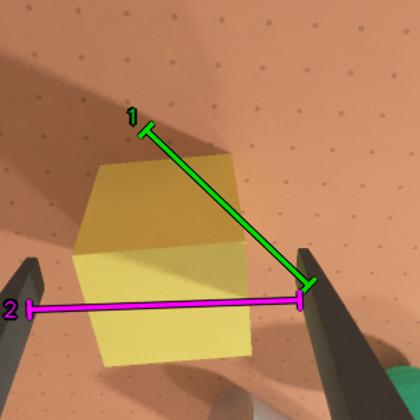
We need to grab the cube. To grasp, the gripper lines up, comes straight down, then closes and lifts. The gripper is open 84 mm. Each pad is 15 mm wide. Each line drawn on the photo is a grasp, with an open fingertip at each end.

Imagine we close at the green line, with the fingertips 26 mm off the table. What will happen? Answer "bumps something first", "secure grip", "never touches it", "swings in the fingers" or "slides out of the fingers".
slides out of the fingers
